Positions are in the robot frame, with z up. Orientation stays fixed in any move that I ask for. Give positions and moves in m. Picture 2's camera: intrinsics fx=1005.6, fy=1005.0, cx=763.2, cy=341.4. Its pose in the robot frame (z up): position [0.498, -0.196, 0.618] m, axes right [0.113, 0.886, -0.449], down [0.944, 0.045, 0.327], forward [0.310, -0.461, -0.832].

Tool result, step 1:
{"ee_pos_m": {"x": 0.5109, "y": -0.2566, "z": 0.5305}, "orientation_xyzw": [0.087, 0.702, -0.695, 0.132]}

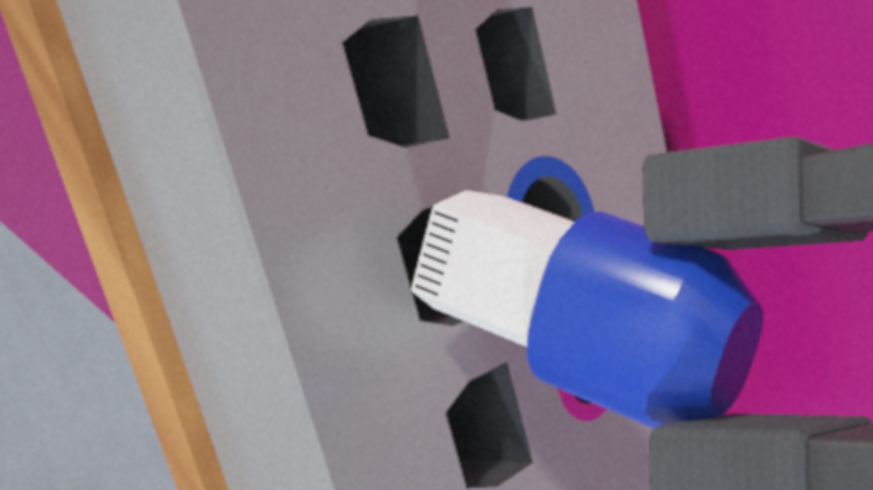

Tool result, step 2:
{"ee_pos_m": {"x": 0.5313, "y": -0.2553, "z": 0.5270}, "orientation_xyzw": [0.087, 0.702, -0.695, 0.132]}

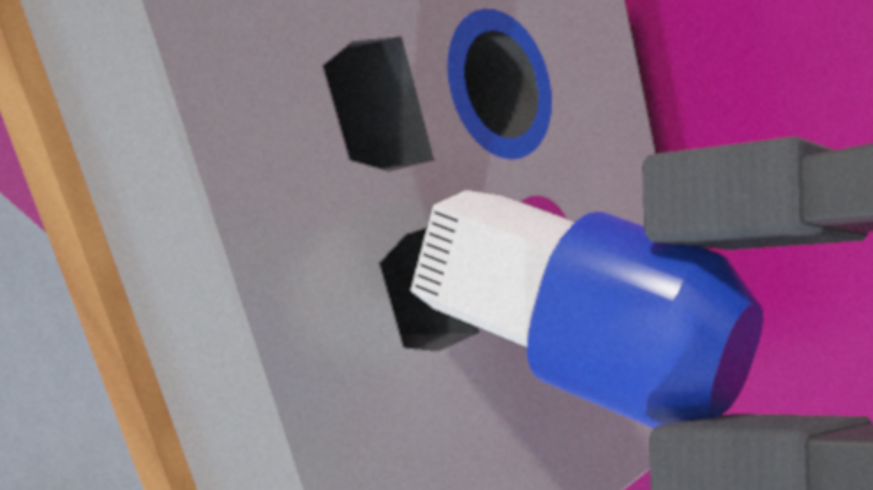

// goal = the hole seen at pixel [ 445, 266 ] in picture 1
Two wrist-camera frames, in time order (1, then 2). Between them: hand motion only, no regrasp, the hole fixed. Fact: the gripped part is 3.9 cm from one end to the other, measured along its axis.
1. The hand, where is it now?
{"x": 0.5313, "y": -0.2553, "z": 0.5270}
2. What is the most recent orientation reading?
[0.087, 0.702, -0.695, 0.132]
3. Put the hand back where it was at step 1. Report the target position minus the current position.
{"x": -0.0204, "y": -0.0013, "z": 0.0035}
